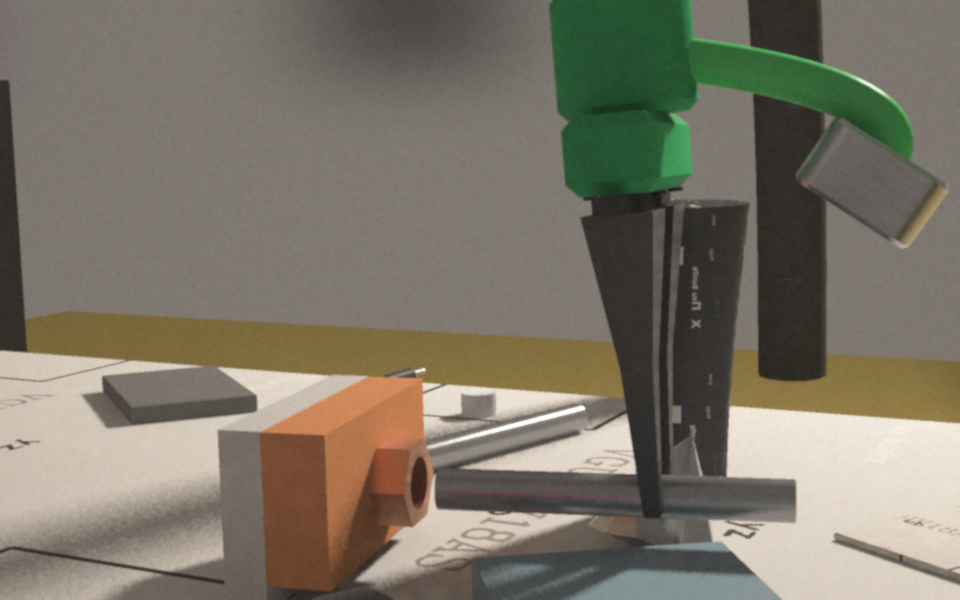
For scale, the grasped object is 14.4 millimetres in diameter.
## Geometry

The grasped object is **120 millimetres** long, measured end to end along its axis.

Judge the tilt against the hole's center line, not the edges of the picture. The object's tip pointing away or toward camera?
toward

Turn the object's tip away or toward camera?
away

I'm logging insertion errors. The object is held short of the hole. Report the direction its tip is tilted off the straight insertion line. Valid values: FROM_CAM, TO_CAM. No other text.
TO_CAM

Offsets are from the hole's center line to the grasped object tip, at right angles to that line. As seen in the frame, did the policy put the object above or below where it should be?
Below

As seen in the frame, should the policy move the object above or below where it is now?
Above

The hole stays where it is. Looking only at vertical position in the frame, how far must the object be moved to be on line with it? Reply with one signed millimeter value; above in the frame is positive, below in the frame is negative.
+2 mm
